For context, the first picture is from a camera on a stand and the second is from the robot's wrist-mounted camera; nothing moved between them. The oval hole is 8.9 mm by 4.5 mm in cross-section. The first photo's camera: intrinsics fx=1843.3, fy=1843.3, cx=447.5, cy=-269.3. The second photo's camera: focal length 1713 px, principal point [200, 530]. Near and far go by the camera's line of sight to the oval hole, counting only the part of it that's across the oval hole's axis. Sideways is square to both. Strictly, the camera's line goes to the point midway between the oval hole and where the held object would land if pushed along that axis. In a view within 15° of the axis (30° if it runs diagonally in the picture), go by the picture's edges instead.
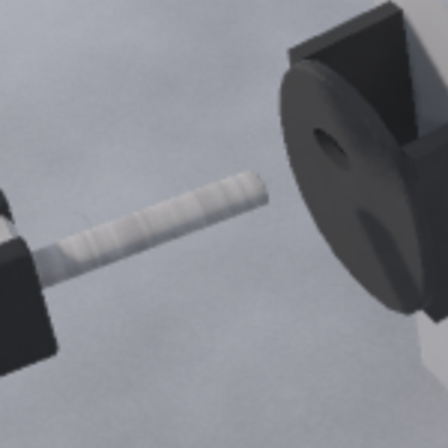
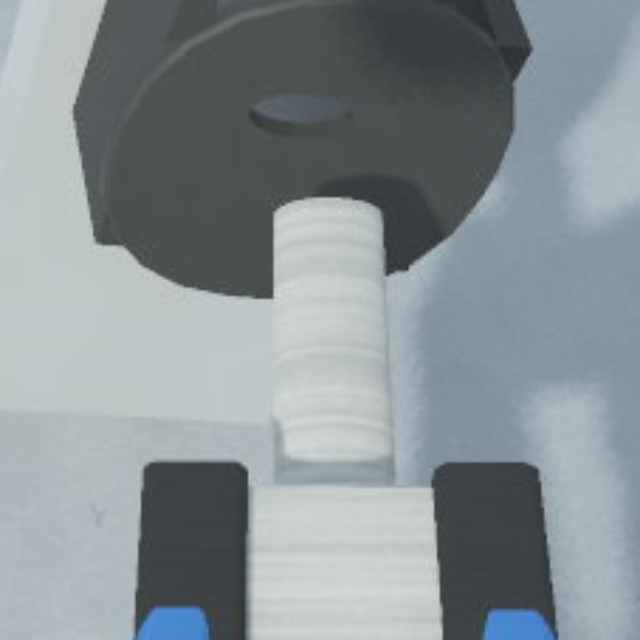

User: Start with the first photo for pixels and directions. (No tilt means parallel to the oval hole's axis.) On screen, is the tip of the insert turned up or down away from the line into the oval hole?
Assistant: down
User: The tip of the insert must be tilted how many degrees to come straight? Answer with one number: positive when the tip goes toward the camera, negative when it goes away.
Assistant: -8°
